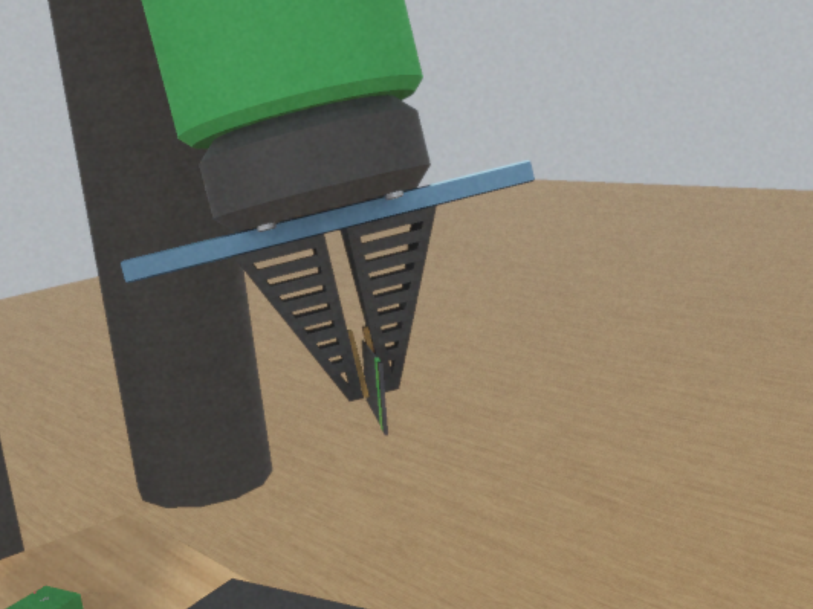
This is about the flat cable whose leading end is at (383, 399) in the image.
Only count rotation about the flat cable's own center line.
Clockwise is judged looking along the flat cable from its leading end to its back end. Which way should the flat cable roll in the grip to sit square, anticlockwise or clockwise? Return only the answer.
anticlockwise
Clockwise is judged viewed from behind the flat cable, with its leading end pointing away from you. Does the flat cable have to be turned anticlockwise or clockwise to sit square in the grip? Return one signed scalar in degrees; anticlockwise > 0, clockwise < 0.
-9
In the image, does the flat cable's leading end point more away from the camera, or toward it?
toward
